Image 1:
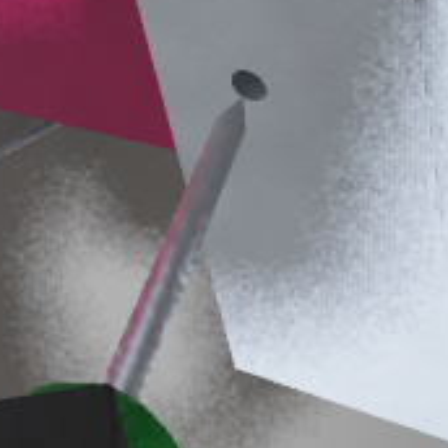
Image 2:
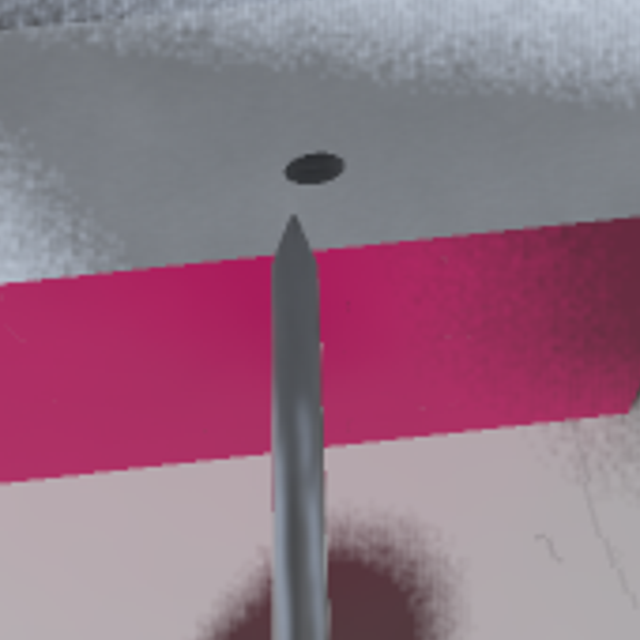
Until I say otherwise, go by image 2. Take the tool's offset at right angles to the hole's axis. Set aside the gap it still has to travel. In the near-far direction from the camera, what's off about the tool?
It's too near the camera.

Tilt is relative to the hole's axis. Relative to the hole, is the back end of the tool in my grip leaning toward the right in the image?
No

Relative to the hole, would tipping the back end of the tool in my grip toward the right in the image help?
Yes

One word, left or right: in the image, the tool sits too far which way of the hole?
left

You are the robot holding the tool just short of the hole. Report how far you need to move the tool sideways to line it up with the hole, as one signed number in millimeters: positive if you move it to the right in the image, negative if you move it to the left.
+1.6 mm

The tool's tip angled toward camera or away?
away

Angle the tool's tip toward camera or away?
toward
